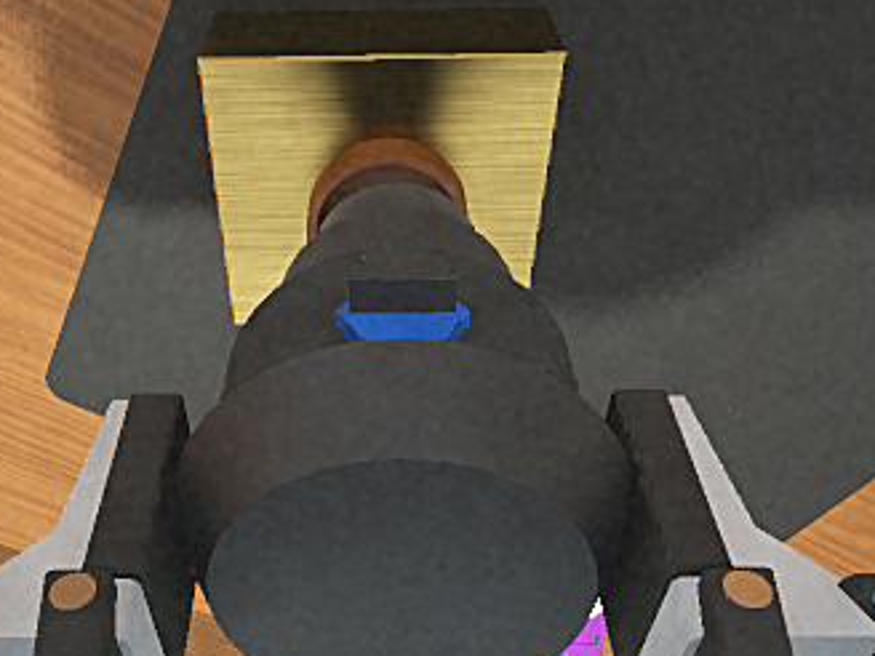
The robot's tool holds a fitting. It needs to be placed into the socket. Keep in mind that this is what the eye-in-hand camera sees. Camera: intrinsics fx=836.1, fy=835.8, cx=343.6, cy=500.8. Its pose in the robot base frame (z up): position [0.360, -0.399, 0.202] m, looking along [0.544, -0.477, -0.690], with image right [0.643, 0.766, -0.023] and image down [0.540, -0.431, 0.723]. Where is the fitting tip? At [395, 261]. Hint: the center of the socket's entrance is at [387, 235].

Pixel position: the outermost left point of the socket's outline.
[315, 238]
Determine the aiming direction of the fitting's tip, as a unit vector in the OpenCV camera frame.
[0.04, -0.70, 0.71]
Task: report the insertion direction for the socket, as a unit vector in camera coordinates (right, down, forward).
[0.02, -0.72, 0.69]
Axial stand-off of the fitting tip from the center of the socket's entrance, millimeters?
28.5 mm
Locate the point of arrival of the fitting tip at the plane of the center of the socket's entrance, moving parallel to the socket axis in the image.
[393, 188]
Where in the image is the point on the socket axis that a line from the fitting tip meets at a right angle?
[389, 310]
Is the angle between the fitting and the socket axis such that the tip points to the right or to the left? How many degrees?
1 degree right
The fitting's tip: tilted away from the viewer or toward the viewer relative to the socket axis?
Away
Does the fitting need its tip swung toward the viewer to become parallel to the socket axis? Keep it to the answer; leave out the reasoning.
Yes
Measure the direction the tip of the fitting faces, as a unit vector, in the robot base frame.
[0.03, -0.01, -1.00]
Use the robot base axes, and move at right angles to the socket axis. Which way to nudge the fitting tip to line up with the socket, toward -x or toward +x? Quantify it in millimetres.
7.6 mm +x
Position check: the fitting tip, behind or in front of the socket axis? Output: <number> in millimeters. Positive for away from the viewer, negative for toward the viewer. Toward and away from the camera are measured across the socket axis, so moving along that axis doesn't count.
-10.4
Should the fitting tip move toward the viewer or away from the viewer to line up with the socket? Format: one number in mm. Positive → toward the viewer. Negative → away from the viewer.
-10.4
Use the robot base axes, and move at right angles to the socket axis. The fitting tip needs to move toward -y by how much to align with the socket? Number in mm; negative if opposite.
+7.3
